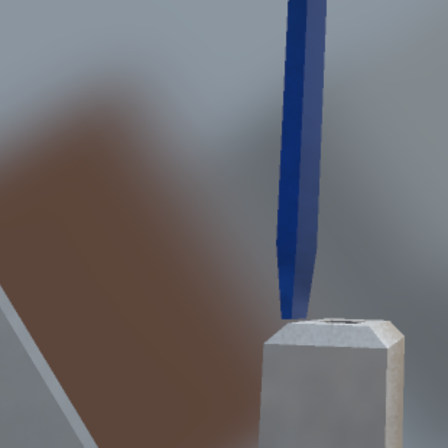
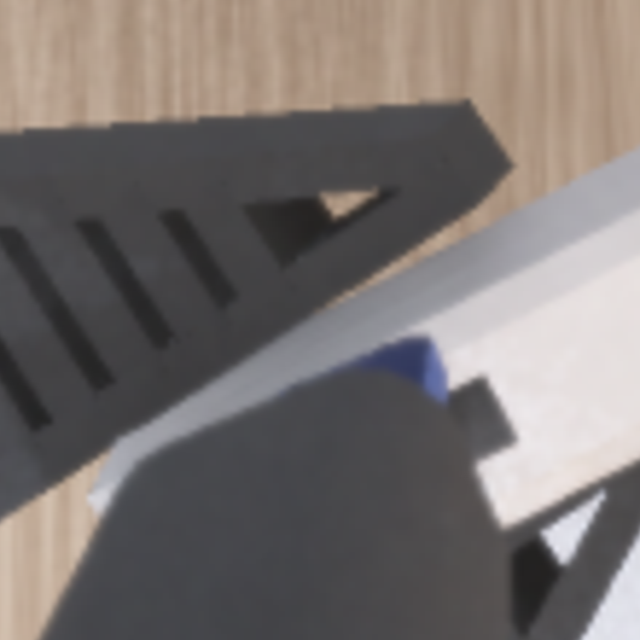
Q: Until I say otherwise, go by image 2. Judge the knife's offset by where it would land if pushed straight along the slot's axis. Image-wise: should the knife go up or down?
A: Down

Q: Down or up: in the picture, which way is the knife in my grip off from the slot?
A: up

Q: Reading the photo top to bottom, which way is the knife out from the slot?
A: Toward the top

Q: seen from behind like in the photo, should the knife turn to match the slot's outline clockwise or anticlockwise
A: anticlockwise

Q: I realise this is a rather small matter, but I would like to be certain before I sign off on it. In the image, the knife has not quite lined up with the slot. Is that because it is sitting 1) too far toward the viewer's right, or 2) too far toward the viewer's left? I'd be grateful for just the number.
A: 2
